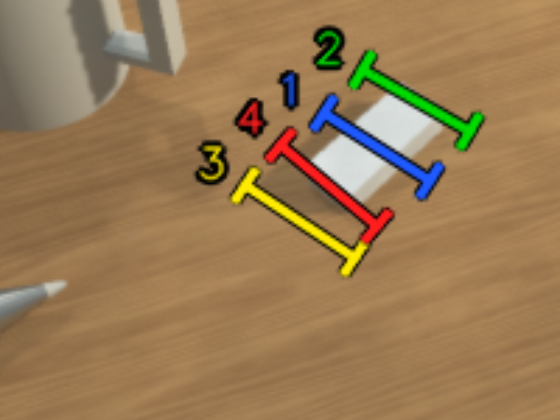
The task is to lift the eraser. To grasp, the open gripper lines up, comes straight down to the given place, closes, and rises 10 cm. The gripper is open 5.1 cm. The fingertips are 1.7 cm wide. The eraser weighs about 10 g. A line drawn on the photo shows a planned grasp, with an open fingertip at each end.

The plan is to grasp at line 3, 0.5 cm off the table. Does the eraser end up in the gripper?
No.
